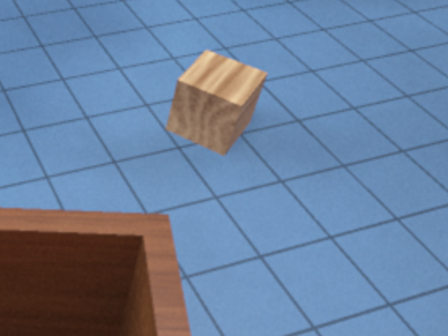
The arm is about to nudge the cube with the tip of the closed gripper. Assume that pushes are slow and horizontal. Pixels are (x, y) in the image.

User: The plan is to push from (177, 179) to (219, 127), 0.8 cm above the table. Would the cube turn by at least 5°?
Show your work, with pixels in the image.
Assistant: In the image, it goes mostly up.
The center of mass is at (215, 102). Projected to the push's height, it's at (212, 112).
The push's line passes right of the center of mass.
Pushing up, right of the center of mass, turns it counterclockwise.
Answer: Yes
